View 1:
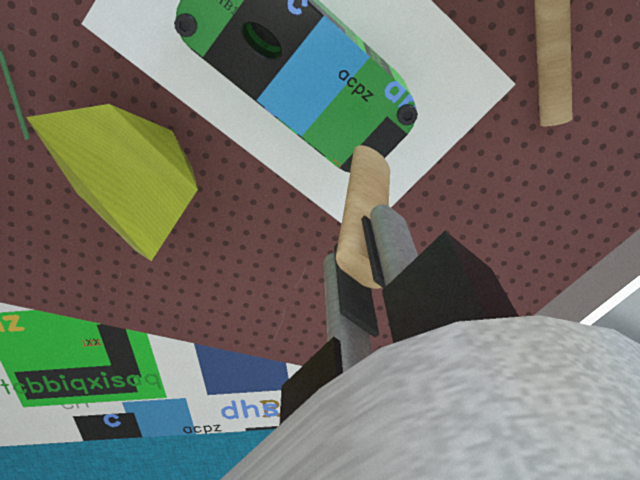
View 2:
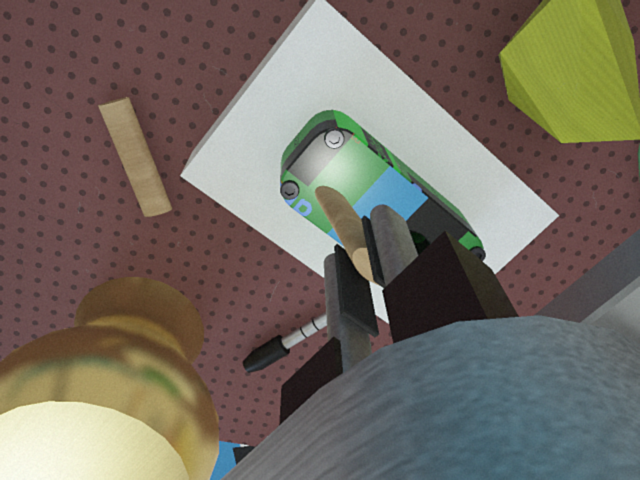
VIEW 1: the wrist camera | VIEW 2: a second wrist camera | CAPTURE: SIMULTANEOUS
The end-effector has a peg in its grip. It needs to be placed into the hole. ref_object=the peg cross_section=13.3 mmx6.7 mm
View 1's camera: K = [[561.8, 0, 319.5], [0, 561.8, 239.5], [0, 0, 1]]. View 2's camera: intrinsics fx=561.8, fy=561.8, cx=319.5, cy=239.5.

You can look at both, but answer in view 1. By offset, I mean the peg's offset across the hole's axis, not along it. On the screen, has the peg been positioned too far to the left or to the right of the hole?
It has been positioned too far to the right.

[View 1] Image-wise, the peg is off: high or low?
Low

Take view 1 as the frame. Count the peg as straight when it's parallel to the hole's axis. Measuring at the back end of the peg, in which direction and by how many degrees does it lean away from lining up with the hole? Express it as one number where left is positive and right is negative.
+6.6°

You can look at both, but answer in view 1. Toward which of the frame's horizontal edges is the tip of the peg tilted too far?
Toward the top edge

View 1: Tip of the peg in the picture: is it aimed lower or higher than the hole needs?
higher

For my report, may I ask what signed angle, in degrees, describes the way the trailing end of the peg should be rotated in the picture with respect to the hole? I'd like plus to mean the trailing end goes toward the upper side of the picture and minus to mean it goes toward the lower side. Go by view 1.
+5.7°
